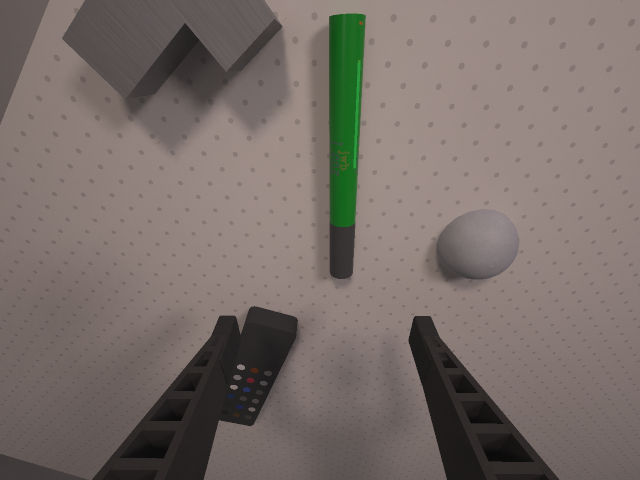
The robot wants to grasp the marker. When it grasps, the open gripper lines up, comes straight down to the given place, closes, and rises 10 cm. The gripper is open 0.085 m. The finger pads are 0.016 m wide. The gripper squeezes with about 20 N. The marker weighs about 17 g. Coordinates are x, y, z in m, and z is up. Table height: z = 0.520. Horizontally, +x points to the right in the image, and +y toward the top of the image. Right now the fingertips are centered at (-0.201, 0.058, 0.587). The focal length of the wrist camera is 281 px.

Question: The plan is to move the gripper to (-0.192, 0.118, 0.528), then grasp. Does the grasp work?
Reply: Yes.
